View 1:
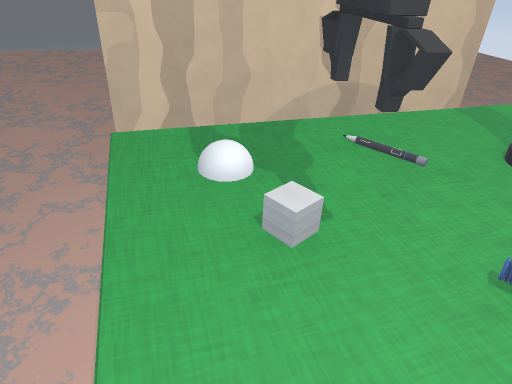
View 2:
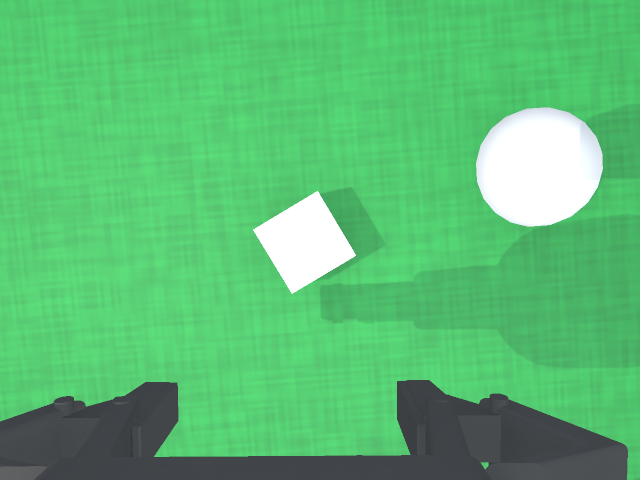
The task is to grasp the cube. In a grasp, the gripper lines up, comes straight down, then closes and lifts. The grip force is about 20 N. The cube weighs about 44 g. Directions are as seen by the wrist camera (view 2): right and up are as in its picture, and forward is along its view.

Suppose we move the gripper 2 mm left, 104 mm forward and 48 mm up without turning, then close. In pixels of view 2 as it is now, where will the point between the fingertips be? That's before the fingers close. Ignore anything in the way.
[298, 240]

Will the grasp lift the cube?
Yes.
